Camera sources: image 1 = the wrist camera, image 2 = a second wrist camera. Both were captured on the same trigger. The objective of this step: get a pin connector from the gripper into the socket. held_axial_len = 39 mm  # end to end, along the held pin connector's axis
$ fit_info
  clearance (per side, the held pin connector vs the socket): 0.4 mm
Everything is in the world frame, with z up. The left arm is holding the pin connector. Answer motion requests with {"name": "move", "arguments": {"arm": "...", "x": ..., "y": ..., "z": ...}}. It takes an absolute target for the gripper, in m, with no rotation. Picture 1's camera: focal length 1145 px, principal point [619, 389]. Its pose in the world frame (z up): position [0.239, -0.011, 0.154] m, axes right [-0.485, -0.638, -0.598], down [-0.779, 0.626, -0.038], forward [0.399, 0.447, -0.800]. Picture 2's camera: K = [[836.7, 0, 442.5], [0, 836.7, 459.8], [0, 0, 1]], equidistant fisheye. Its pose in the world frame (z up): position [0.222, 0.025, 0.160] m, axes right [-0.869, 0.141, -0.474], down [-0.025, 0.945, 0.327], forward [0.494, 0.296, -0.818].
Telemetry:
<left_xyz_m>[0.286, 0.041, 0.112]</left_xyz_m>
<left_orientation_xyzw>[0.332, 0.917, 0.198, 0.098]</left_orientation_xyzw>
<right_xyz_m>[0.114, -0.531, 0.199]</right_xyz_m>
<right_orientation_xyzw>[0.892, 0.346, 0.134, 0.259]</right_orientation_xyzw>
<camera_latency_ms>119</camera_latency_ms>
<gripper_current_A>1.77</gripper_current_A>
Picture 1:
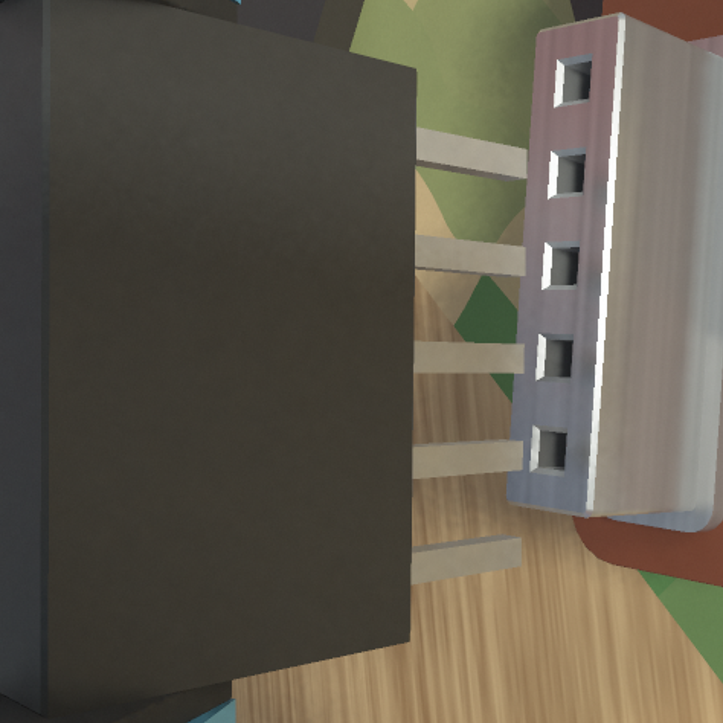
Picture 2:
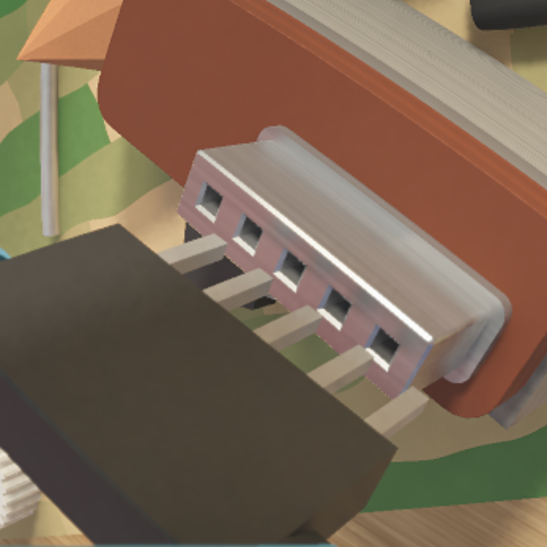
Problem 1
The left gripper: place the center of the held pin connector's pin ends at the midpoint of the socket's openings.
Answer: {"name": "move", "arguments": {"arm": "left", "x": 0.292, "y": 0.035, "z": 0.107}}
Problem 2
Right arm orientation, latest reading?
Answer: [0.892, 0.346, 0.134, 0.259]
